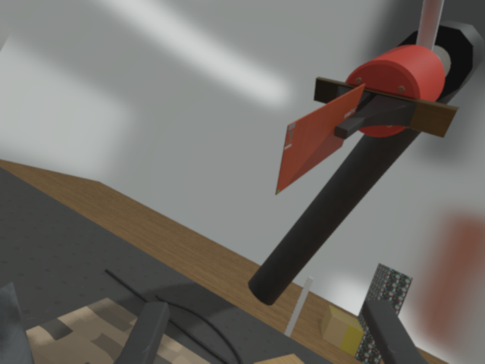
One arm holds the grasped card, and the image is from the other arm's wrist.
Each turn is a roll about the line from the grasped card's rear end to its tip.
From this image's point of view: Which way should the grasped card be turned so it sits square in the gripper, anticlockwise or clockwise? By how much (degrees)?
Anticlockwise, 7°

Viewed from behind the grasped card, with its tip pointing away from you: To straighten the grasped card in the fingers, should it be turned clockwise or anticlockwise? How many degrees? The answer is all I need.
Clockwise, 7°

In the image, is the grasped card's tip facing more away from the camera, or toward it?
Toward
